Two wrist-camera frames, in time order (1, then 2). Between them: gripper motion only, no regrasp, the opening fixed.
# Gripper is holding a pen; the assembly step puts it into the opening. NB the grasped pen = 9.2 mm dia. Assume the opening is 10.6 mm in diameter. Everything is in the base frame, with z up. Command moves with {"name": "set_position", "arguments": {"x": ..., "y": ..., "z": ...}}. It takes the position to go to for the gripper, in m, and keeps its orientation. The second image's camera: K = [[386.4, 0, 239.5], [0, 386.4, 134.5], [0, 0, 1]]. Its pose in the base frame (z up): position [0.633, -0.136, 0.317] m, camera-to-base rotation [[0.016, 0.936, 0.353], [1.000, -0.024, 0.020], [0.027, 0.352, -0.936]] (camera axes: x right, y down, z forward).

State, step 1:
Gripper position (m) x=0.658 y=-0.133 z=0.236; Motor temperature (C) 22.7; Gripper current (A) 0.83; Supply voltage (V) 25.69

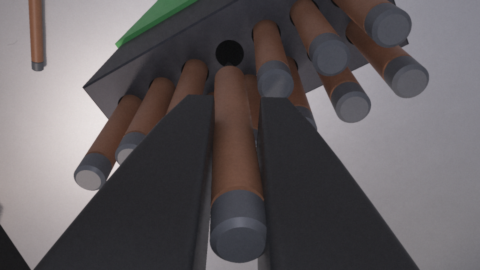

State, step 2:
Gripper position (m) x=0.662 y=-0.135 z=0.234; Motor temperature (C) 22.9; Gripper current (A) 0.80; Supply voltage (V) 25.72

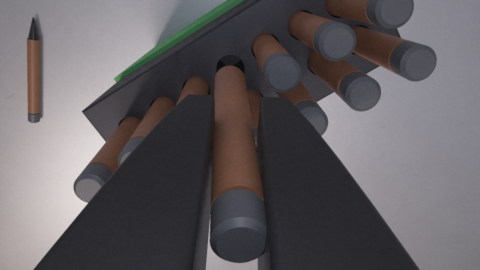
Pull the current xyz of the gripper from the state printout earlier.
x=0.662 y=-0.135 z=0.234
